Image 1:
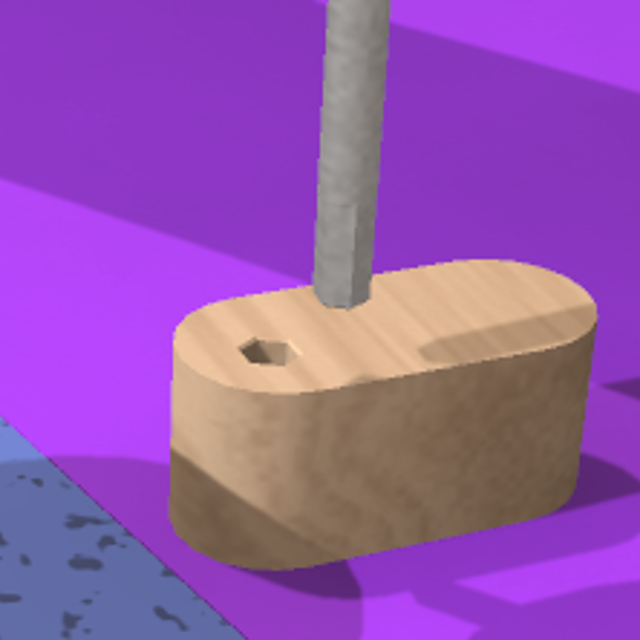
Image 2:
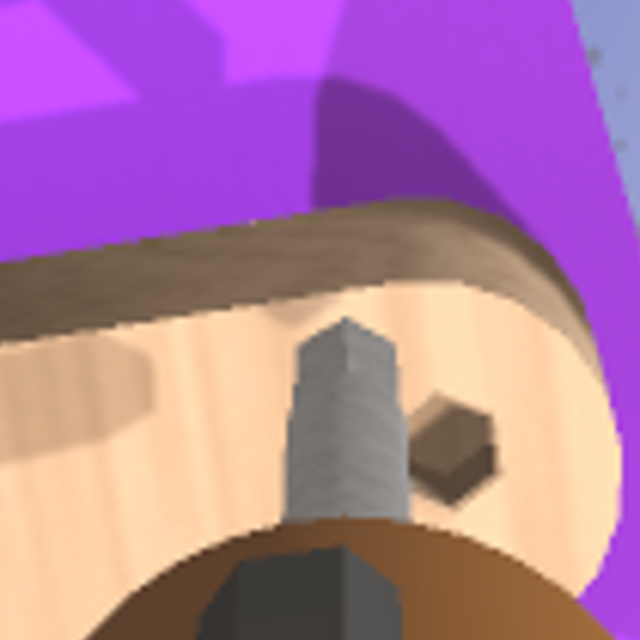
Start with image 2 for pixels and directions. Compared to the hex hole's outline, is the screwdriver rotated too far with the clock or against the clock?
with

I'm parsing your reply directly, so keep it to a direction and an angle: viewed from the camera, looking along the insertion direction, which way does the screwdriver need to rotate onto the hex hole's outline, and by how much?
counterclockwise 7.9°

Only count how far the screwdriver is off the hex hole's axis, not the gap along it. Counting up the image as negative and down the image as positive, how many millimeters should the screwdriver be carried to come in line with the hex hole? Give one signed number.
+5.7 mm

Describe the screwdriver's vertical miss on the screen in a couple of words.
Too far up

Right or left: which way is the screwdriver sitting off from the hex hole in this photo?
left

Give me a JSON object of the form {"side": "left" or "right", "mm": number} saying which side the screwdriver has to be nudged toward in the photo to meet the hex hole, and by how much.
{"side": "right", "mm": 4.6}
